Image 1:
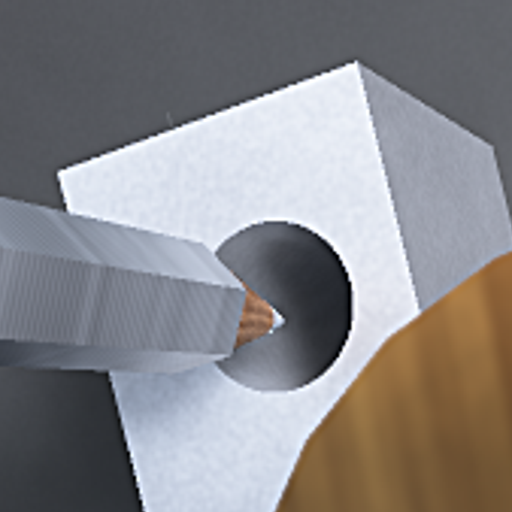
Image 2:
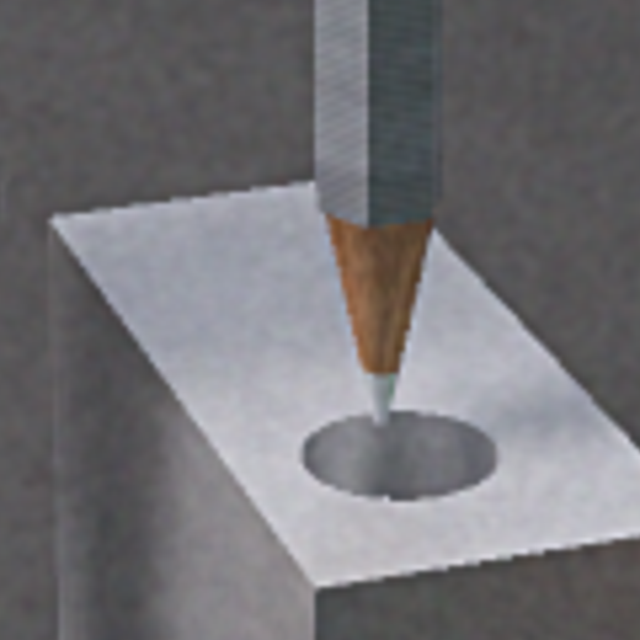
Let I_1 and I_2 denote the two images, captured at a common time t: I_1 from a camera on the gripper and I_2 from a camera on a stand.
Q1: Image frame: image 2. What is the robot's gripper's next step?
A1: It's lined up and straight, so push it straight in.
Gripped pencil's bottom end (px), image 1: (278, 320)
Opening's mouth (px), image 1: (273, 307)
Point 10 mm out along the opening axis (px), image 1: (225, 299)
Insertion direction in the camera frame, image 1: [0.32, -0.10, 0.94]
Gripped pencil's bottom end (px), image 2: (380, 421)
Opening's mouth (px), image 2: (399, 454)
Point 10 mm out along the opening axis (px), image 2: (399, 329)
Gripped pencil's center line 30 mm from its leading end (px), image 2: (379, 38)
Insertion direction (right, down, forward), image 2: [0.02, 0.96, 0.27]
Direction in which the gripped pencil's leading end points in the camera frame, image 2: [0.02, 0.96, 0.26]
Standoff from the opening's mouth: 2 mm
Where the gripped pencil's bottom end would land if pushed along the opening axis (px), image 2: (380, 447)
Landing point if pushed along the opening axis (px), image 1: (287, 322)
